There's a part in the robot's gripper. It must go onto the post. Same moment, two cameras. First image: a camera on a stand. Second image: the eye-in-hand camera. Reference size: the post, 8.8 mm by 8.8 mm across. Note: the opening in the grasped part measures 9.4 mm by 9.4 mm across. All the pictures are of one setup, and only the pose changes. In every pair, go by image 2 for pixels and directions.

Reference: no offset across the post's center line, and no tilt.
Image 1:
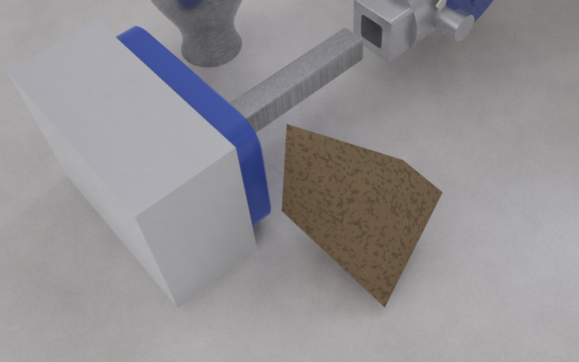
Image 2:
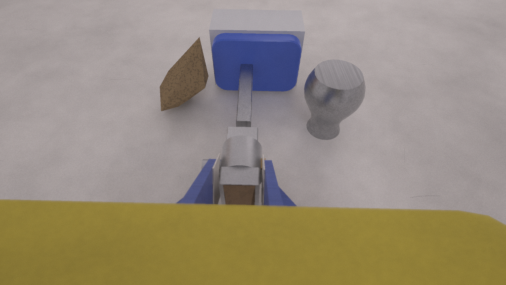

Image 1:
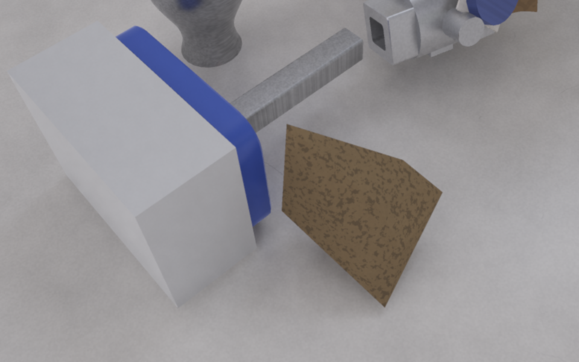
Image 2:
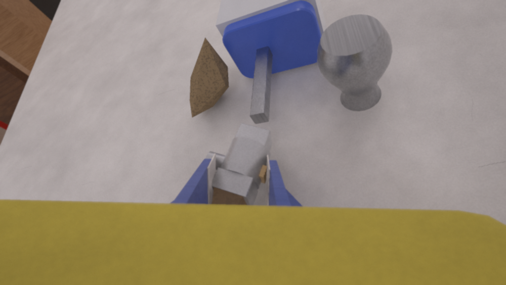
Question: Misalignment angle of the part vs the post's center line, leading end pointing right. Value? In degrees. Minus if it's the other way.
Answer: 15

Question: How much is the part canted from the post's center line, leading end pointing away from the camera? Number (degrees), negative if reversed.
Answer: -7

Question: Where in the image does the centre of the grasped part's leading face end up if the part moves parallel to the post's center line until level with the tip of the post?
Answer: (258, 120)

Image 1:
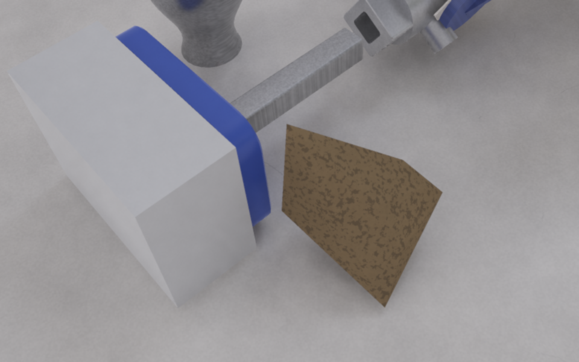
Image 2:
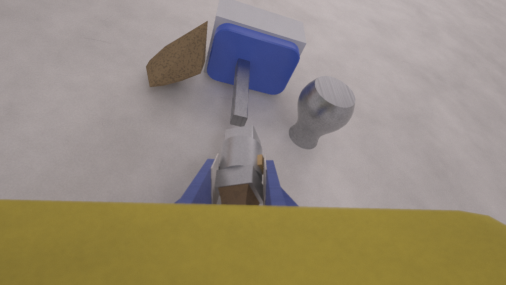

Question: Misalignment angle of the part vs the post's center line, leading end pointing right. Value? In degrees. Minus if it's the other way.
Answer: 0

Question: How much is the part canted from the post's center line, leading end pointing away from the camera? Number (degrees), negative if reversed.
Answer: 0

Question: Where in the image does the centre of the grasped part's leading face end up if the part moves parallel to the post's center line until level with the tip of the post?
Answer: (243, 124)

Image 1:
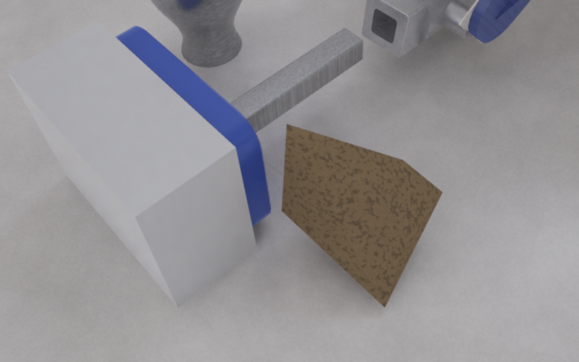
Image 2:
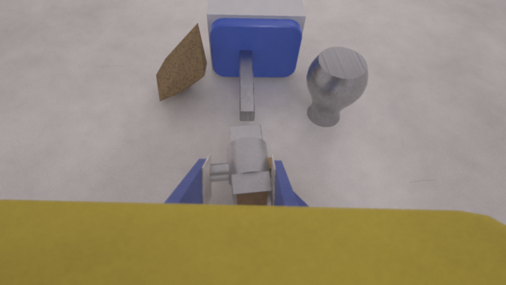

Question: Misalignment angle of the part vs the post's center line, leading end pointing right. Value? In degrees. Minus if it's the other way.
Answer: -4

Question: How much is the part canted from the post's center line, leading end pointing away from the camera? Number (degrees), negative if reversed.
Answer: -7

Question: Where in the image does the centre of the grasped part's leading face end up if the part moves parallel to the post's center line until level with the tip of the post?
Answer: (244, 115)
